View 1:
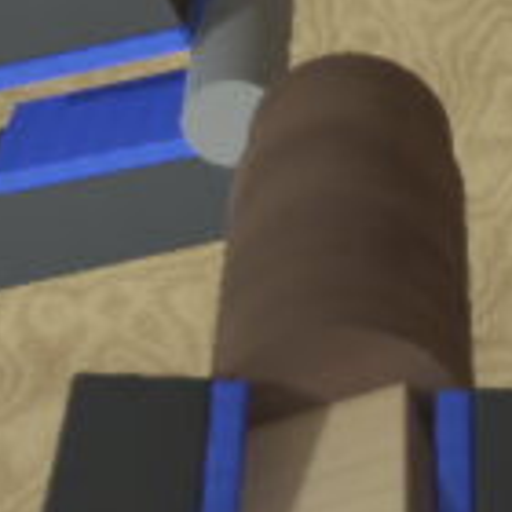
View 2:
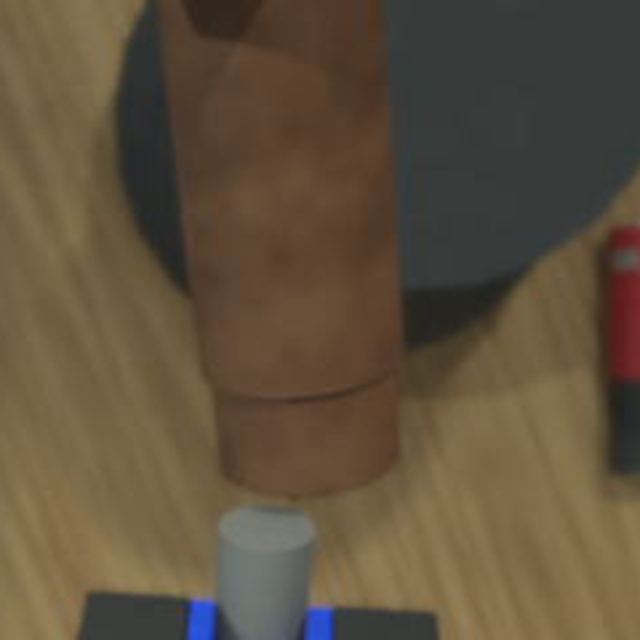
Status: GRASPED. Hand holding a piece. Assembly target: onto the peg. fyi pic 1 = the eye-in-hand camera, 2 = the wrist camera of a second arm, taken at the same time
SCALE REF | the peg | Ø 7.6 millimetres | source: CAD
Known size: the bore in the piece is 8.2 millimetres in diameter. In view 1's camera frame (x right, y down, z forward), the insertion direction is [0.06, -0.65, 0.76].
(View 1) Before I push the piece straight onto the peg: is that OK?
Not yet. Swing the piece's tail end 9° farther from the camera, pivoting on its leading end. Move the piece 8.5 mm left. Then slide it straight on.
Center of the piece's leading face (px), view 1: x=349, y=145
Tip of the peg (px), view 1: x=233, y=124
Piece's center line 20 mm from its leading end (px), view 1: x=345, y=279
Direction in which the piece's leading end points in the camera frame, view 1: [0.05, -0.52, 0.85]
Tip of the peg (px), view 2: x=266, y=527
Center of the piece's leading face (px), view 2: x=310, y=461
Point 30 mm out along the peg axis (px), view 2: x=290, y=154
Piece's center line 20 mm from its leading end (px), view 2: x=288, y=221
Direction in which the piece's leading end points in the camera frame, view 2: [0.11, 0.88, 0.47]
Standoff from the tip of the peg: 2.0 mm
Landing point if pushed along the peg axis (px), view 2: x=308, y=483
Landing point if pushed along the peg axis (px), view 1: x=350, y=129
